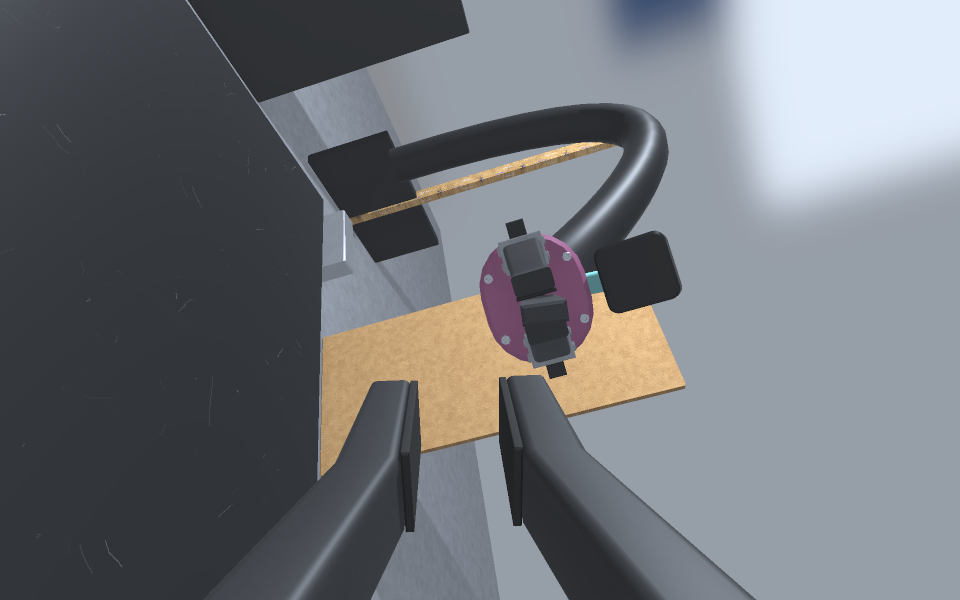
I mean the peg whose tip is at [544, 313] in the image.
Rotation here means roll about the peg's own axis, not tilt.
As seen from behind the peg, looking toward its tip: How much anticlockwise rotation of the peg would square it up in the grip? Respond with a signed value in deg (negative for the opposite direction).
-8

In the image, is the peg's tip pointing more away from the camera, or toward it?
Toward

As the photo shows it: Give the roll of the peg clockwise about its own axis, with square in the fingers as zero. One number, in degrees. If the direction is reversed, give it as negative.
+8
